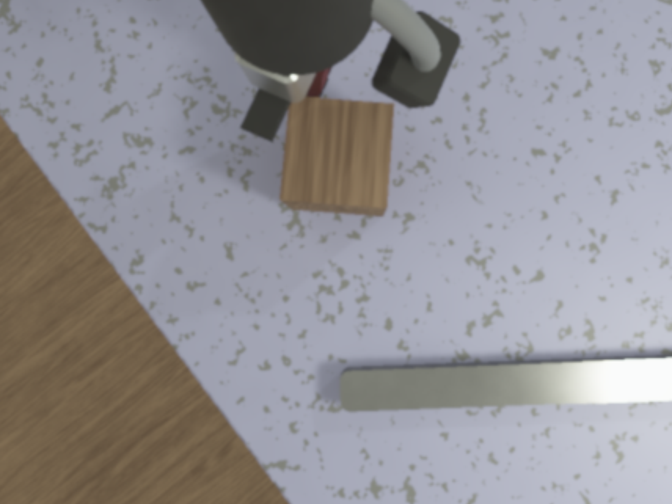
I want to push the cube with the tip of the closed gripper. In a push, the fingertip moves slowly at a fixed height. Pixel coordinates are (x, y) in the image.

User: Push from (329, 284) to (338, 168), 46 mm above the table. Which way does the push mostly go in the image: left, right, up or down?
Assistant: up

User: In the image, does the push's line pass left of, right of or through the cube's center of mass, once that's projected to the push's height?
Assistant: Through it

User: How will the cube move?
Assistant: It slides along with almost no turn.
